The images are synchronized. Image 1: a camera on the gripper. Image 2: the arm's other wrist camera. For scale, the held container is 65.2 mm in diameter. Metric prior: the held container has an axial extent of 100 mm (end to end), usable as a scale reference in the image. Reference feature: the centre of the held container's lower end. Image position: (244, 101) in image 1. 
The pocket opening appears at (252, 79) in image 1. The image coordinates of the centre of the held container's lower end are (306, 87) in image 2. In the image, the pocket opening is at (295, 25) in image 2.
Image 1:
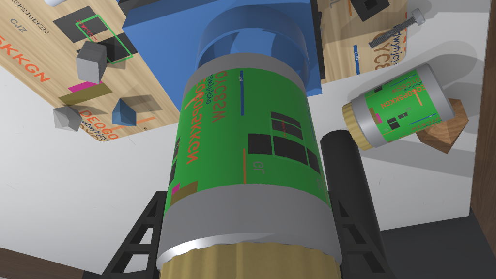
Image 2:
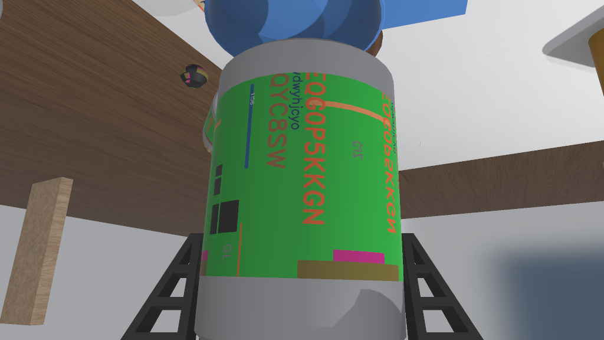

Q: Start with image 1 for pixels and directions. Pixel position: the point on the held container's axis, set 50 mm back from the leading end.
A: (247, 181)

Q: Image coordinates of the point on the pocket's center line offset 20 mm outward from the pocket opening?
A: (252, 103)

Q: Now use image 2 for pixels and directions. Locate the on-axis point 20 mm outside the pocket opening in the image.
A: (294, 70)

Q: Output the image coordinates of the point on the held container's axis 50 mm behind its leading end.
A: (303, 217)

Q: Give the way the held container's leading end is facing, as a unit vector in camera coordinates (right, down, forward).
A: [0.03, -0.96, 0.28]

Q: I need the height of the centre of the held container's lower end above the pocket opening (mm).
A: 24.2 mm

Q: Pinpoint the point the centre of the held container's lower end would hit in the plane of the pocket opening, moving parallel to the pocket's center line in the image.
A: (306, 35)

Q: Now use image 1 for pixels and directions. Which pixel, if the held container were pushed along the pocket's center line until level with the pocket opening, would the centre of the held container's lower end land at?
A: (245, 72)

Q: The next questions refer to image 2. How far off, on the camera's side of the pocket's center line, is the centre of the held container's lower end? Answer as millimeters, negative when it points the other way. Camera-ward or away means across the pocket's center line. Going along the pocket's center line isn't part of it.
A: -5.5

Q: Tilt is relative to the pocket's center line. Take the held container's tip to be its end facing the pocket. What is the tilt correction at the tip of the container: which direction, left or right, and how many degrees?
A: Left, 2°

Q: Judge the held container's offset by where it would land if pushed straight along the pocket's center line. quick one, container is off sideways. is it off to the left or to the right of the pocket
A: to the right

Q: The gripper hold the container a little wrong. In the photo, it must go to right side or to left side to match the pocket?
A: Left side

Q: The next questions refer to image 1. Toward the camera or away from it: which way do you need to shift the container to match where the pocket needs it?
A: Away

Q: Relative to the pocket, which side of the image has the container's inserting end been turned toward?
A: Left

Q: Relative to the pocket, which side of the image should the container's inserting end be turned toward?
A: Right
